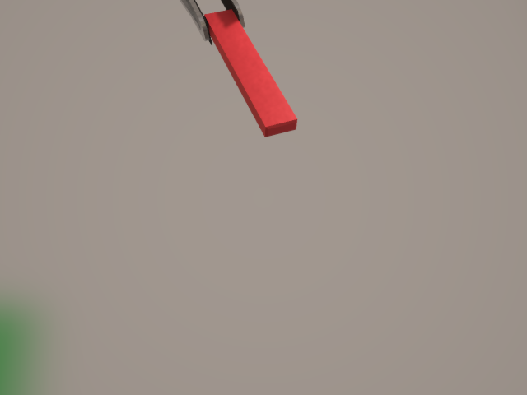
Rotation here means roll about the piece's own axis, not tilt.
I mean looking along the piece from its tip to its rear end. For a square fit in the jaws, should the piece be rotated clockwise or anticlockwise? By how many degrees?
Anticlockwise, 10°
